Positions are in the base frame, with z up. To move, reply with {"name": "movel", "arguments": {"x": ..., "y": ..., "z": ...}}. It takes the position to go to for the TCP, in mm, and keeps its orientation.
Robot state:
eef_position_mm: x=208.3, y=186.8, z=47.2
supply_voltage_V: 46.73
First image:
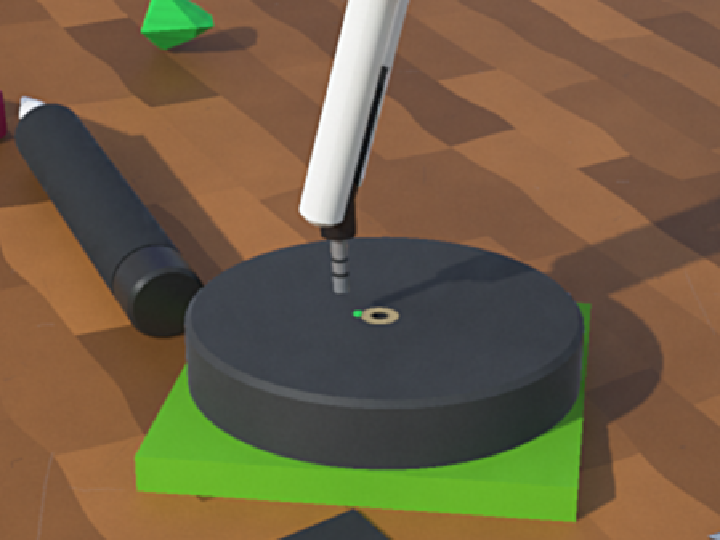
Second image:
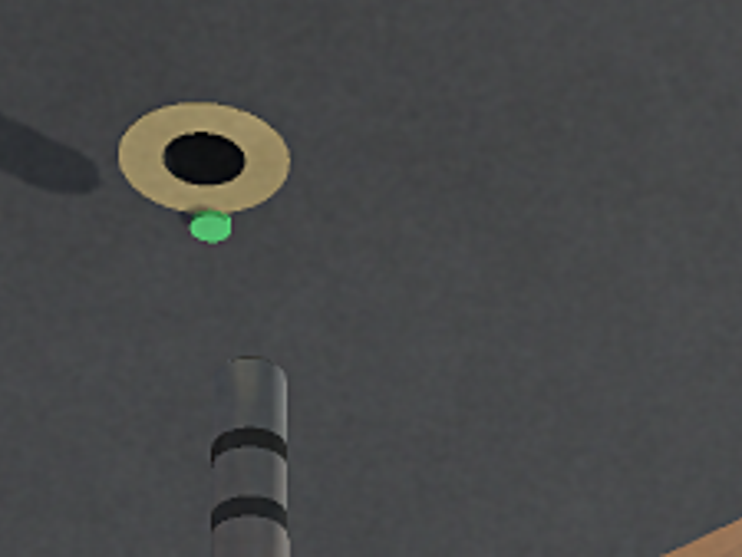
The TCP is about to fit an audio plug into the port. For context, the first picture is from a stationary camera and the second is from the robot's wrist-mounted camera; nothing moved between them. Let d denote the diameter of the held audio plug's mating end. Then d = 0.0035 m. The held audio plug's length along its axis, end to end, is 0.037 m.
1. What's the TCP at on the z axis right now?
47.2 mm
